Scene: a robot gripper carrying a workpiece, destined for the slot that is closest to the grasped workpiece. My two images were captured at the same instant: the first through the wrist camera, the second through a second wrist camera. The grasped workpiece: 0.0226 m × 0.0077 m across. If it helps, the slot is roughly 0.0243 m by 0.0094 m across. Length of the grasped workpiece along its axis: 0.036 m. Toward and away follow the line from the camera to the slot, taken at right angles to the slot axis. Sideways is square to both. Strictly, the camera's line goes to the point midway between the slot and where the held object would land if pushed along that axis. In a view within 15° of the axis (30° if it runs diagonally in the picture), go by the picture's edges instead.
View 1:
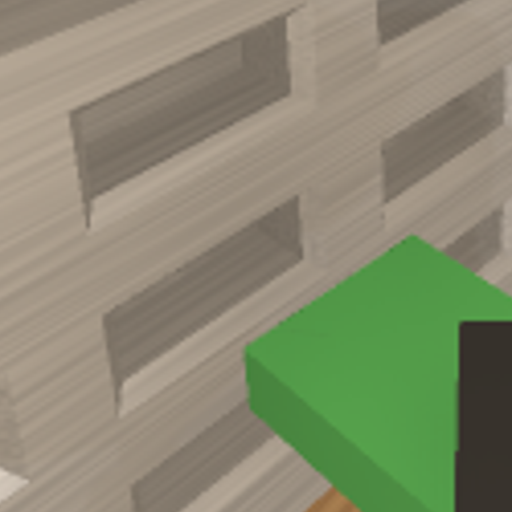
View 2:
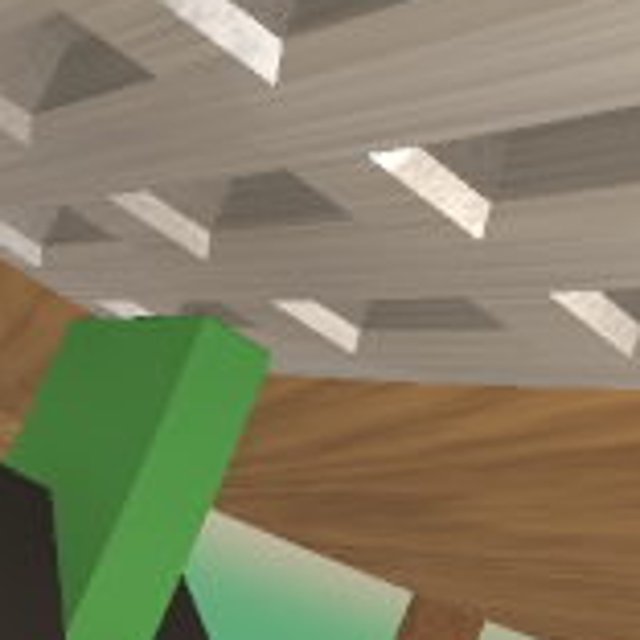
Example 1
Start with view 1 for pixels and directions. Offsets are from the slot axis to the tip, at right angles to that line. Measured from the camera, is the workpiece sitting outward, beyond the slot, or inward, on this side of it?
Outward
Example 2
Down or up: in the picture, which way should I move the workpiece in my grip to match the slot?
down
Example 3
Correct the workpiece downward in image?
Yes
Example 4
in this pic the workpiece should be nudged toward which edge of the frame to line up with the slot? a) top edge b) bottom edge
b
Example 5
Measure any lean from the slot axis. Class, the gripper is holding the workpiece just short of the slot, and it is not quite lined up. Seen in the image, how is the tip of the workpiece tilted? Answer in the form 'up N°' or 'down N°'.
up 2°
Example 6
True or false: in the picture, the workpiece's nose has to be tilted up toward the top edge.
False
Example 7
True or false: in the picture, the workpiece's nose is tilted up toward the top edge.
True
